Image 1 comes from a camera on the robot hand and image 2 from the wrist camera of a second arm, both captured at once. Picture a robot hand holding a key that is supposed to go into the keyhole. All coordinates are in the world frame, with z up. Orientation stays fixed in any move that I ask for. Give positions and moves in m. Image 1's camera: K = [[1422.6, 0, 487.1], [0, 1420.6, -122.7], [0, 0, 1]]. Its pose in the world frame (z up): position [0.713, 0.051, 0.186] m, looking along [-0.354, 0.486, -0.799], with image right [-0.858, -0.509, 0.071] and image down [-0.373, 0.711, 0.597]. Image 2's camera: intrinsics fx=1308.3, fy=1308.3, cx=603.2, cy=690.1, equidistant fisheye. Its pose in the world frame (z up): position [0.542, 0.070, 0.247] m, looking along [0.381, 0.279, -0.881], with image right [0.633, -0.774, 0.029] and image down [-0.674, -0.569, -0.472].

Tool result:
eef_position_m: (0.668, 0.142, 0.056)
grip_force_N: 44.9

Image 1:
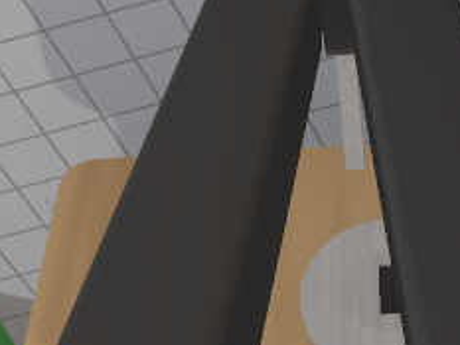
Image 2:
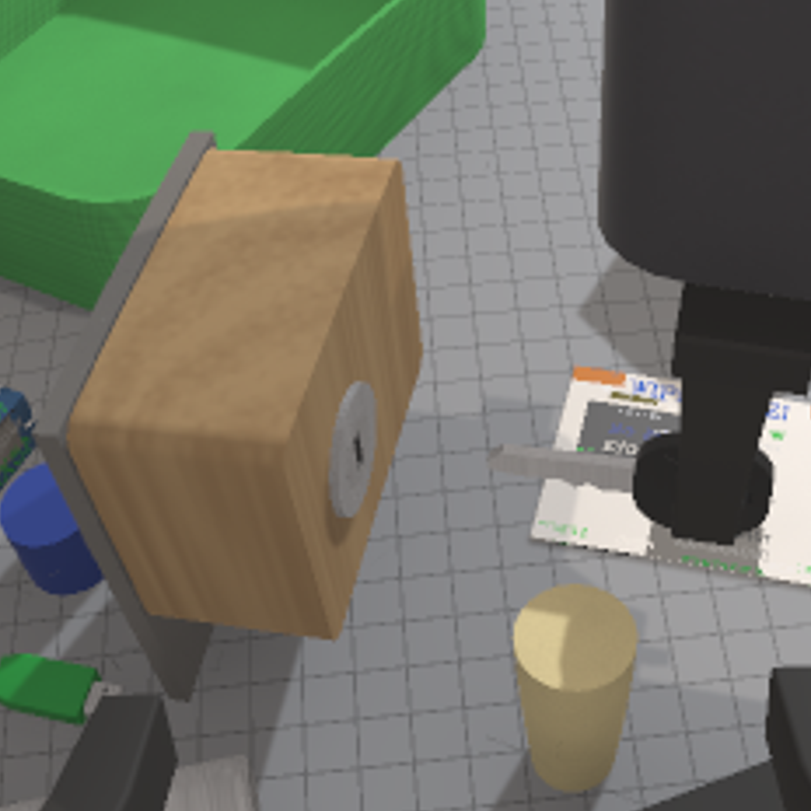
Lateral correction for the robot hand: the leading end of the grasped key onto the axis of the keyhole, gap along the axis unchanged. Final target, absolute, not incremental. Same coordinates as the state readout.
(0.665, 0.140, 0.058)
